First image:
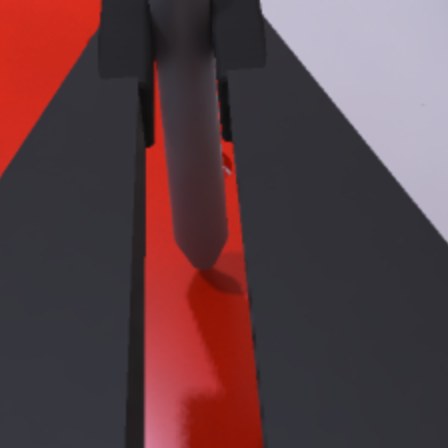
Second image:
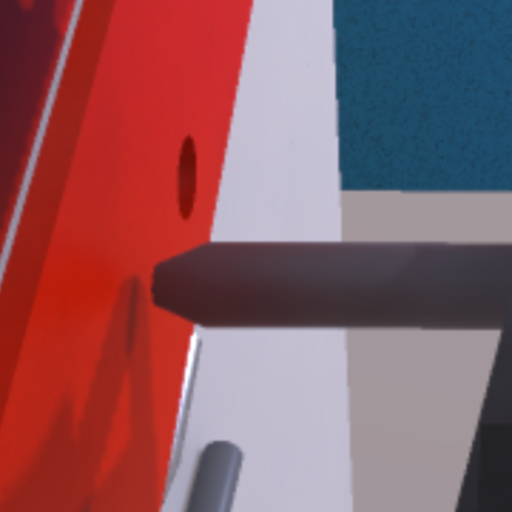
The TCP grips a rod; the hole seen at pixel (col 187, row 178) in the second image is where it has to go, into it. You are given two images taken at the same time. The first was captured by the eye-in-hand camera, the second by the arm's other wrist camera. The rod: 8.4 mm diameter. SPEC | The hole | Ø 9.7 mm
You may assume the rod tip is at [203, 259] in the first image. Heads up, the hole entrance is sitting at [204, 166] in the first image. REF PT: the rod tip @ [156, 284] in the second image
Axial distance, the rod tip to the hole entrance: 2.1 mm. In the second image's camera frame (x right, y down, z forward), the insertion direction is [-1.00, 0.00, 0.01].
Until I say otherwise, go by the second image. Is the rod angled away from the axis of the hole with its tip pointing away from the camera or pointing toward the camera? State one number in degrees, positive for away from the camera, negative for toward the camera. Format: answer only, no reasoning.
0.0

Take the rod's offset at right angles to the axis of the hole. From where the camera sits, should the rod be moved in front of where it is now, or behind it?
behind

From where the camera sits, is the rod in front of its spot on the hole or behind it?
in front

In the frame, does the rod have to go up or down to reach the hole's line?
It has to go up in the frame.

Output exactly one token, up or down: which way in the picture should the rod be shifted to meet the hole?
up

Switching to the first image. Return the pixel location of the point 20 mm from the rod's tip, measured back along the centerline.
[193, 153]

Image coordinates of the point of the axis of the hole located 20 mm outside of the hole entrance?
[196, 70]

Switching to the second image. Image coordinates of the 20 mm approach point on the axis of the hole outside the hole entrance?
[362, 178]

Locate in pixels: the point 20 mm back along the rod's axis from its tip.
[357, 285]

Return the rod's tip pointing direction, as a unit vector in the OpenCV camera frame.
[-1.00, 0.00, 0.01]

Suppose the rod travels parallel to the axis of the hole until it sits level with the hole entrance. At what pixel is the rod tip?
[135, 284]

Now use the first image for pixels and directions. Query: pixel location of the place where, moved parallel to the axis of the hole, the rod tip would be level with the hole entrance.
[204, 270]

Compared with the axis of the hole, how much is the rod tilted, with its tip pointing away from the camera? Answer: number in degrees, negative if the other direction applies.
0.0
